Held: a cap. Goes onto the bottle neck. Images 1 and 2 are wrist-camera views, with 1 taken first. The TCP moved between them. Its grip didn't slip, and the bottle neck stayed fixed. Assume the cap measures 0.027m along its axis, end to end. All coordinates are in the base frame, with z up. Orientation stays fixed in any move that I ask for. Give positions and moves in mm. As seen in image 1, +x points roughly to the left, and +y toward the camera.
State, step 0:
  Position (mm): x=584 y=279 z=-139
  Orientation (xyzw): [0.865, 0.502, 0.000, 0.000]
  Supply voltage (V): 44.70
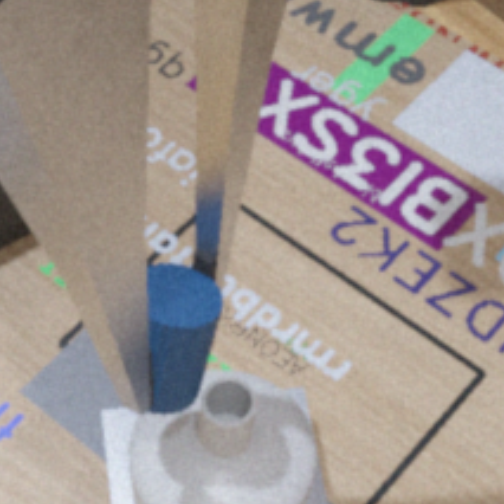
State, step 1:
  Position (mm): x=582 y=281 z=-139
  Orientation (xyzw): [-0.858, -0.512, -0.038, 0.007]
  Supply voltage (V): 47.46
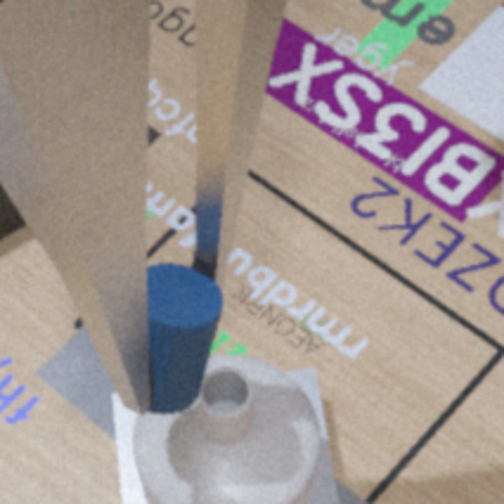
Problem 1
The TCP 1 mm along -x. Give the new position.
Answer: x=581 y=281 z=-139
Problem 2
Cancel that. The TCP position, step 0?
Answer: x=584 y=279 z=-139
